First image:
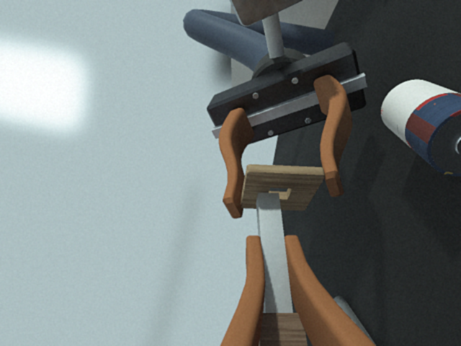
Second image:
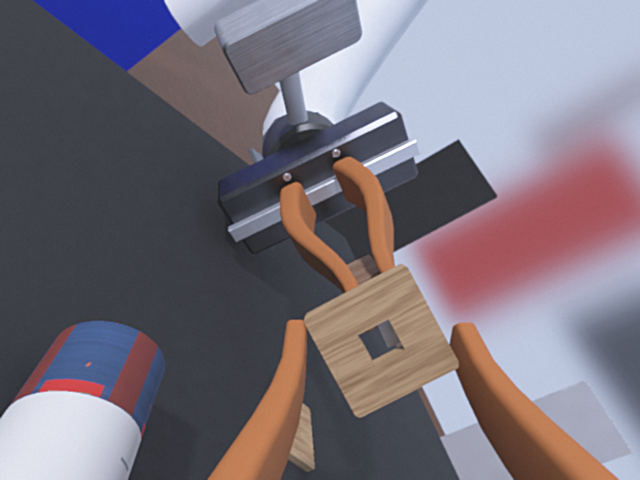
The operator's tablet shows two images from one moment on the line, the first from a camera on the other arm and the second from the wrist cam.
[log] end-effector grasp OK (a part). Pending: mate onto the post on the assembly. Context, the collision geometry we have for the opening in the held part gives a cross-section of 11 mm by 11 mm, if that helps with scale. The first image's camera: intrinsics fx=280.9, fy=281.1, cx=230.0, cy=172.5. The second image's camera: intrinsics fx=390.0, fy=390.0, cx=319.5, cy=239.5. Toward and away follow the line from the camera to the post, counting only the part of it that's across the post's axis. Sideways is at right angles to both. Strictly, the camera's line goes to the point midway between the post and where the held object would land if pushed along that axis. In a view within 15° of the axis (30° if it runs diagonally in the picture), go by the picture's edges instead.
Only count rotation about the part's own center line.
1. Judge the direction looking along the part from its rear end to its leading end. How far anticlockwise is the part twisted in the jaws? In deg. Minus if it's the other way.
29

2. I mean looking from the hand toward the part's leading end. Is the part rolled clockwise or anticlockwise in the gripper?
Anticlockwise

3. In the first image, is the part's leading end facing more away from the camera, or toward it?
Toward

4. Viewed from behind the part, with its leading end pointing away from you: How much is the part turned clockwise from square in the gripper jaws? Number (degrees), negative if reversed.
-29

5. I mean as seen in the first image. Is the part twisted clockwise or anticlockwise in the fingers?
Clockwise

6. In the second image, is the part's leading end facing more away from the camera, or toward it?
Away
